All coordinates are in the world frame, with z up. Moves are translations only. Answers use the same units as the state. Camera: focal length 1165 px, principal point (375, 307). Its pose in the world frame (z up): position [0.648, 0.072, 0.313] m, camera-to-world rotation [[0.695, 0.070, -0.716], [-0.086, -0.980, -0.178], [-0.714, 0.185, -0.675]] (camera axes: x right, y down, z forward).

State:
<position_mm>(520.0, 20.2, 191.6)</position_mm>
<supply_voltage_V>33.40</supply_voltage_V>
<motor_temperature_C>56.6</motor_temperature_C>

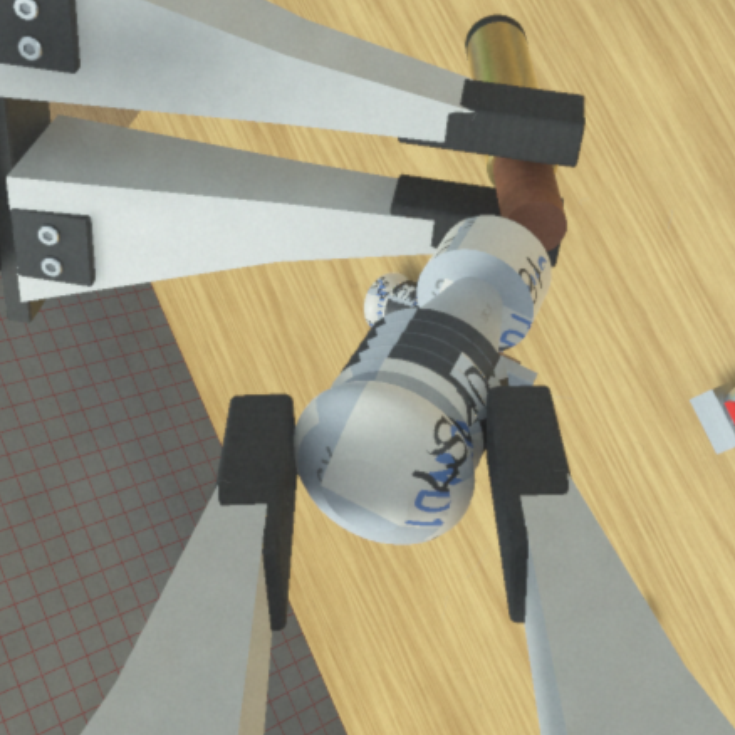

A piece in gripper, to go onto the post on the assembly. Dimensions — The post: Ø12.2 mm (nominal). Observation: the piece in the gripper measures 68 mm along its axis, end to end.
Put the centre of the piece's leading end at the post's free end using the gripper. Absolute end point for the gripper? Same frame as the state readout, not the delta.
(525.1, 26.8, 184.8)
